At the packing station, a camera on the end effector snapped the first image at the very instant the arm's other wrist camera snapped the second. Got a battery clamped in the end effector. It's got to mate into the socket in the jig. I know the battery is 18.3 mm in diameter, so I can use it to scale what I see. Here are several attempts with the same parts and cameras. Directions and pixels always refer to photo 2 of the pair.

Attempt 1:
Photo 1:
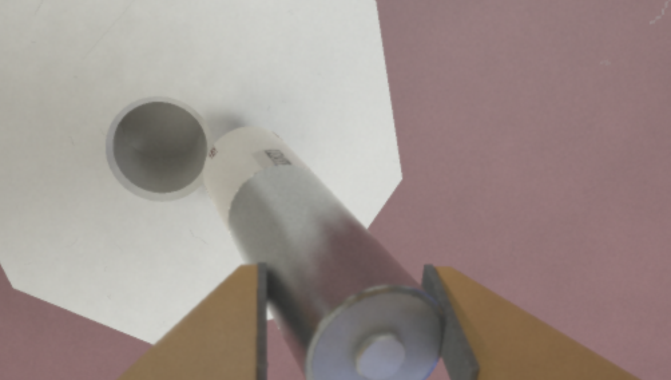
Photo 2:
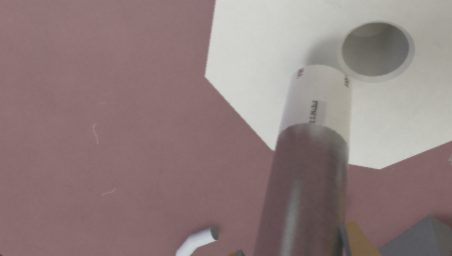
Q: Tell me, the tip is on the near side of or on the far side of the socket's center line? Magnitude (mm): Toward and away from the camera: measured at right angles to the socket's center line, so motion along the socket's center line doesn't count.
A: far side, 1.8 mm

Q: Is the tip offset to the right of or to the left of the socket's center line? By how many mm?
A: left, 17.2 mm

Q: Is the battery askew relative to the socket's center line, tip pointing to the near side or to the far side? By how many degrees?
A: near side, 2 deg

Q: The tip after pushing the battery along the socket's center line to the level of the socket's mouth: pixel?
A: [318, 65]

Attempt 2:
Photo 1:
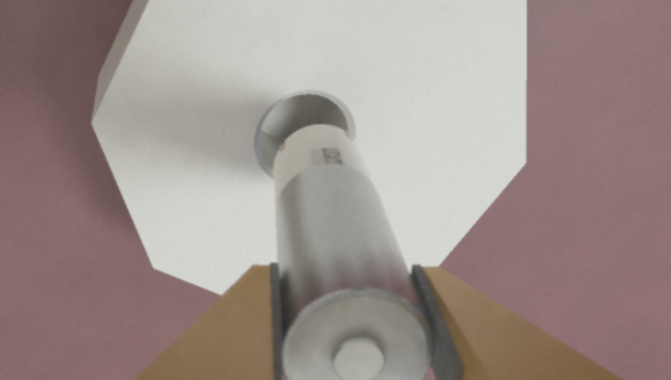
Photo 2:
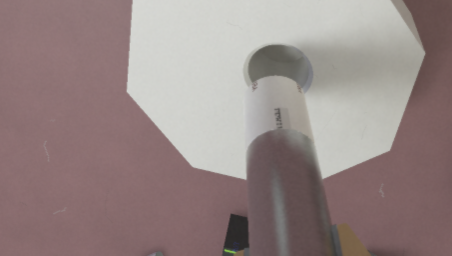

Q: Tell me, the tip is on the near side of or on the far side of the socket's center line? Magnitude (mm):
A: far side, 0.4 mm

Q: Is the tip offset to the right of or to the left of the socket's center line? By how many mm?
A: right, 0.1 mm

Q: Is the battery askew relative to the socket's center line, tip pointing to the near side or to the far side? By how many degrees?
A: near side, 3 deg

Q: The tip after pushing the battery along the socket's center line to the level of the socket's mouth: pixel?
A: [277, 74]

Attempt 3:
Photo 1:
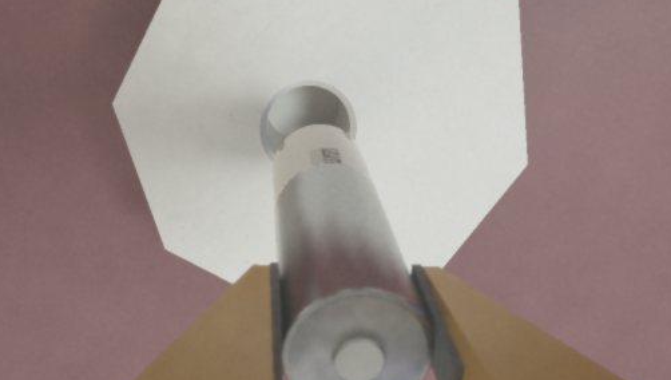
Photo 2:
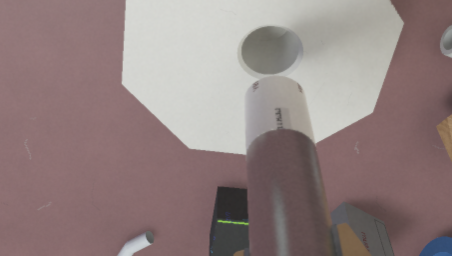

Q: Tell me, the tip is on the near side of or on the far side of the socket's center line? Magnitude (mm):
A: near side, 0.1 mm

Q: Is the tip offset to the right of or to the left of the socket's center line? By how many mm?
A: left, 0.5 mm

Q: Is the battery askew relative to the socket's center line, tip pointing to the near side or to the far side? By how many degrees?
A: 0 deg

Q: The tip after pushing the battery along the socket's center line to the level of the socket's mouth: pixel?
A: [268, 53]

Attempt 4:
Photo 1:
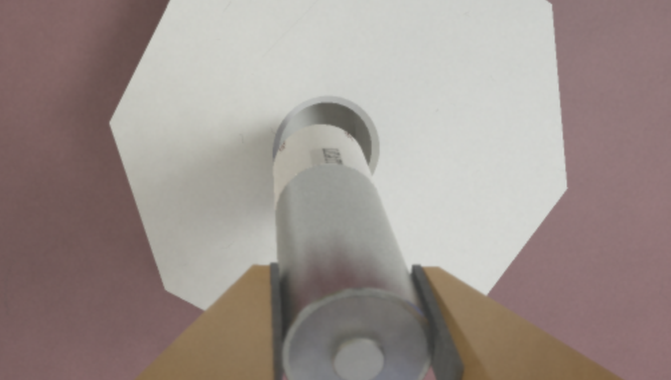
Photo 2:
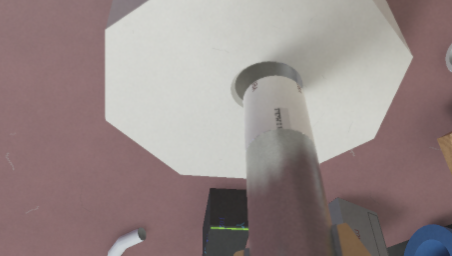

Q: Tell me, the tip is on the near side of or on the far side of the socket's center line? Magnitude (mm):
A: near side, 2.6 mm

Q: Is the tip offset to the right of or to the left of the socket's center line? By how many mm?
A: right, 1.7 mm

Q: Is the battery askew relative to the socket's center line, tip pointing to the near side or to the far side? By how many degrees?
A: far side, 9 deg

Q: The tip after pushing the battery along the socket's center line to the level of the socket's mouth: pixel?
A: [271, 81]

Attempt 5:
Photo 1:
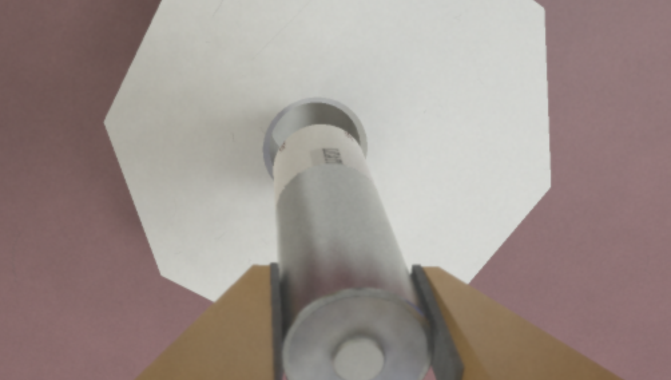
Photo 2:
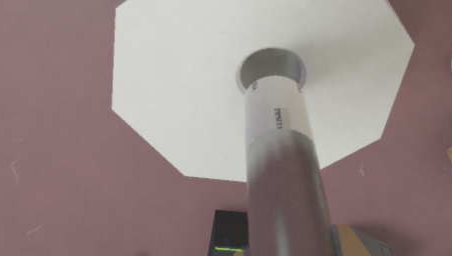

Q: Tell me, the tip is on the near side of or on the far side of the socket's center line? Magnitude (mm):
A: 0.0 mm

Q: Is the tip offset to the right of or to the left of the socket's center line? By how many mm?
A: 0.0 mm

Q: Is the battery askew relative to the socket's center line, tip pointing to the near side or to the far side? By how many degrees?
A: 0 deg

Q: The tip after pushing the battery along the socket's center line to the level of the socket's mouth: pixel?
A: [270, 76]

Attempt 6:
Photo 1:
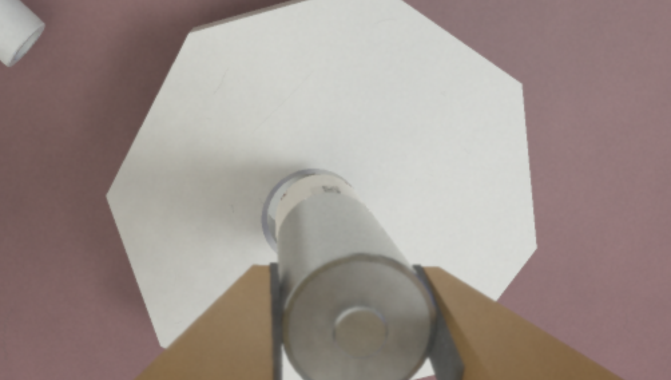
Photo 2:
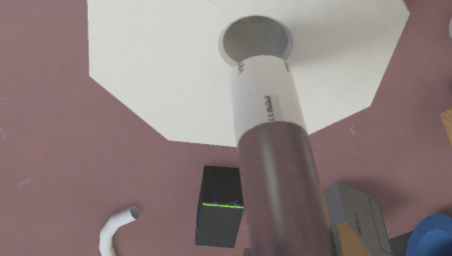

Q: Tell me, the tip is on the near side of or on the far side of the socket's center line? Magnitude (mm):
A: far side, 3.1 mm

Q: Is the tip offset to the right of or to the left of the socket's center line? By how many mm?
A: right, 0.8 mm

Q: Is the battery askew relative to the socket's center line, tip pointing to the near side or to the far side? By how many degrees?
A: near side, 4 deg

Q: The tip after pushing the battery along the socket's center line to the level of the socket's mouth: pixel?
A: [258, 52]
